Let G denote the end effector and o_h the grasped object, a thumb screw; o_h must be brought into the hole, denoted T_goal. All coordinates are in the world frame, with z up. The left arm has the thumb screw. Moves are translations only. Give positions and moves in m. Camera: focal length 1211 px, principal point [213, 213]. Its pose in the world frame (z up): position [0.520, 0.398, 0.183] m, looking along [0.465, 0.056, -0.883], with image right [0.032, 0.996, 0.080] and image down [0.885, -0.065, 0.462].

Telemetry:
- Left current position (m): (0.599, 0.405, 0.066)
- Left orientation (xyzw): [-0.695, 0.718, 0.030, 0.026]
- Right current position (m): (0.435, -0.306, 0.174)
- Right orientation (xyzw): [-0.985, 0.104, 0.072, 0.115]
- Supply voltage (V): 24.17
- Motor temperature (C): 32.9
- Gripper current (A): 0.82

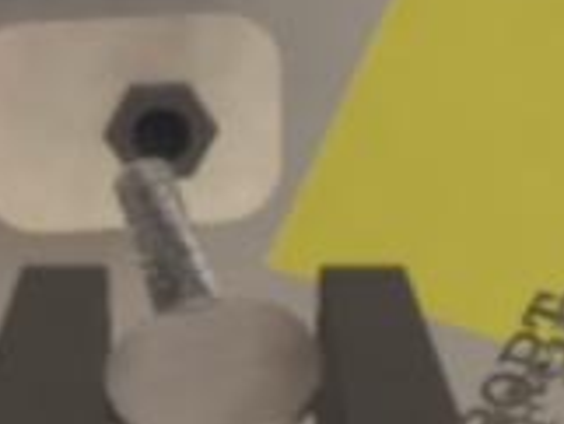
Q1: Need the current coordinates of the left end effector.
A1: (0.599, 0.405, 0.066)
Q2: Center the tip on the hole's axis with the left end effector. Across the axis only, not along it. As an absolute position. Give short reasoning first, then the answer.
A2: Now at (0.599, 0.405, 0.066)
Move by (0.004, 0.003, 0.000)
x: 0.599 + 0.004 = 0.603
y: 0.405 + 0.003 = 0.408
z: 0.066 + 0.000 = 0.066
Answer: (0.603, 0.408, 0.066)
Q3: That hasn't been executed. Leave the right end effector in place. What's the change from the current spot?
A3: (0.000, 0.000, 0.000)
